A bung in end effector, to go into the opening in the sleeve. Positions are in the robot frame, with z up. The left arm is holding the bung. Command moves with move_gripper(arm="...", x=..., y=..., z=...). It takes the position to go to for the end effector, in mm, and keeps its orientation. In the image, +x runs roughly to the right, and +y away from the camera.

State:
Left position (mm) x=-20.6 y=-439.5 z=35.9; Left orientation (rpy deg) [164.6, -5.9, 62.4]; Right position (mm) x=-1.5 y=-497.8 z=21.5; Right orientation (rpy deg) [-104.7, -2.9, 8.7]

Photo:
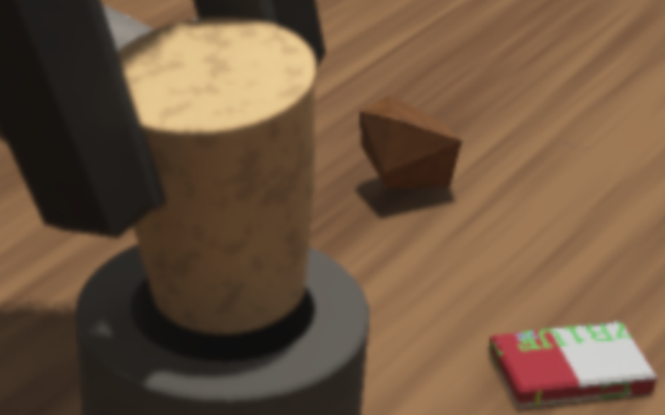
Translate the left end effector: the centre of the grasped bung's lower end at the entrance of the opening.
move_gripper(arm="left", x=-21.2, y=-440.7, z=33.5)
